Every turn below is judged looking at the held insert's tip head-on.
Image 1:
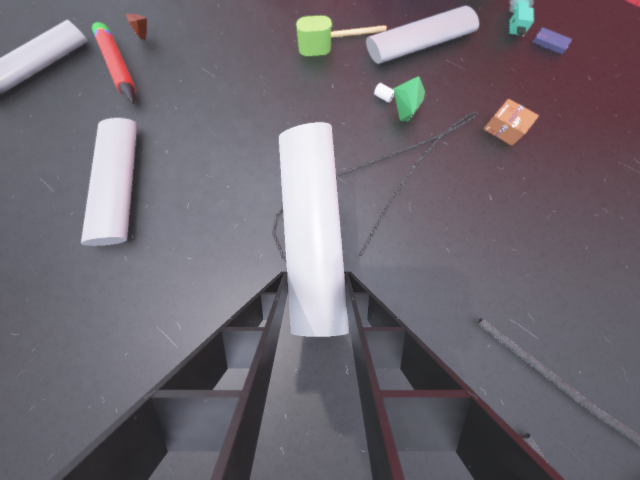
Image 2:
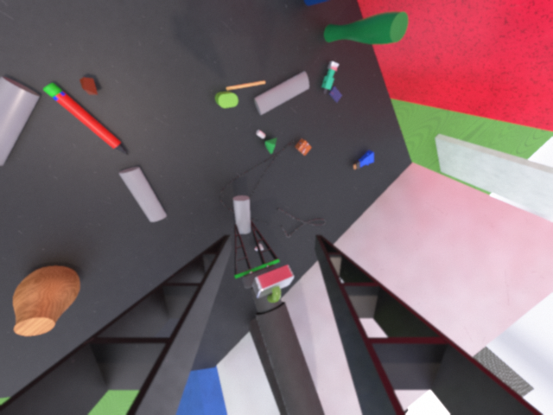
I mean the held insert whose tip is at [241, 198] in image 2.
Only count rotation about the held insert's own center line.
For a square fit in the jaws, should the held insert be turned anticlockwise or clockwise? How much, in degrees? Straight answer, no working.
anticlockwise, 19°
